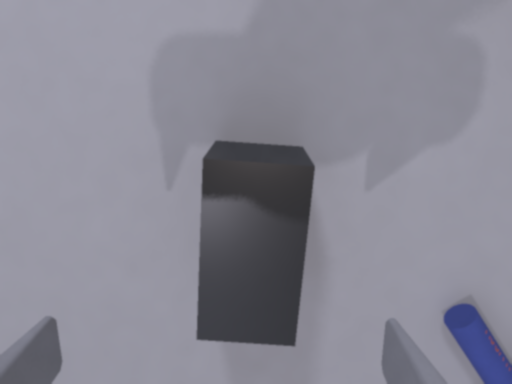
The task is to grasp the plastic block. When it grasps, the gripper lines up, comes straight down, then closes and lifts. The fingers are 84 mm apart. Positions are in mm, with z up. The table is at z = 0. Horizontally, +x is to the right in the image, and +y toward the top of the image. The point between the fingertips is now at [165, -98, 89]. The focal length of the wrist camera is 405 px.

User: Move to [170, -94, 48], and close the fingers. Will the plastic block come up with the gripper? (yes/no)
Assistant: no
